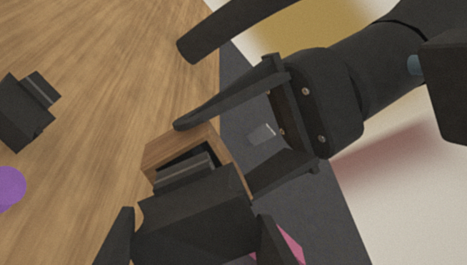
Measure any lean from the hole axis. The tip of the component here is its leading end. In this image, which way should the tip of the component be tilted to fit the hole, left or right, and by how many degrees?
Left, 3 degrees

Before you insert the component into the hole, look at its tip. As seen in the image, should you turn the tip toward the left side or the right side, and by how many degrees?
The left side, 3 degrees

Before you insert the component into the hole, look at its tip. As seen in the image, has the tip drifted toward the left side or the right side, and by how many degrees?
The right side, 3 degrees

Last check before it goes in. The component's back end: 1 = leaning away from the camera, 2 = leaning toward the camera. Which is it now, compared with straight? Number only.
2

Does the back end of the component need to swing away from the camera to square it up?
Yes

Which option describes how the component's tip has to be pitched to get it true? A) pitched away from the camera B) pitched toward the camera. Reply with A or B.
B

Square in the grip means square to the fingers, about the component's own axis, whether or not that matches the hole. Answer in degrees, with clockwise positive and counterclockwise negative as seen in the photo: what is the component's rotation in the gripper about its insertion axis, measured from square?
-27°

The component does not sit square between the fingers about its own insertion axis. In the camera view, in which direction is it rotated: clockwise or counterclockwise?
Counterclockwise

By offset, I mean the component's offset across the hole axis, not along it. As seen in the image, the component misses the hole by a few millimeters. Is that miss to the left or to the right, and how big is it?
To the left, 1.9 mm

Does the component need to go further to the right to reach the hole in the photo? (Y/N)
Y

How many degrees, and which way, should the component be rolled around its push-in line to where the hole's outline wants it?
6° counterclockwise.
